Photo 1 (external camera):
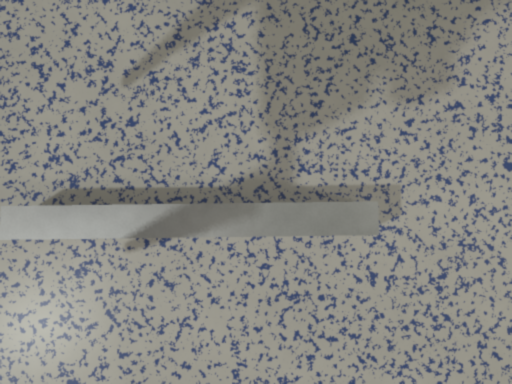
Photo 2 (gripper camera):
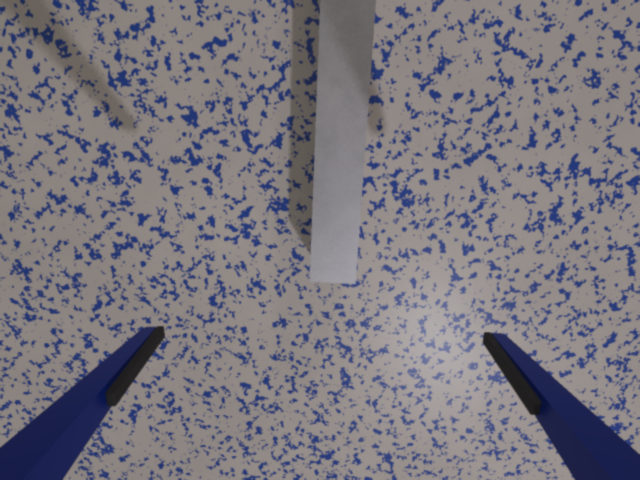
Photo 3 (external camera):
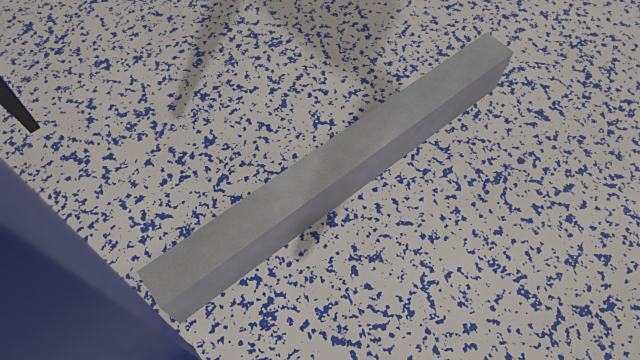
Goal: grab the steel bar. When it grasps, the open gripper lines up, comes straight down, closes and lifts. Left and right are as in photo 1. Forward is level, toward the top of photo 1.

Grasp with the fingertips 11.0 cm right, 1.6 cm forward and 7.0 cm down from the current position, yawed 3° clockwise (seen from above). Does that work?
Yes.

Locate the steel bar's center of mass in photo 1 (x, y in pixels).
(194, 220)
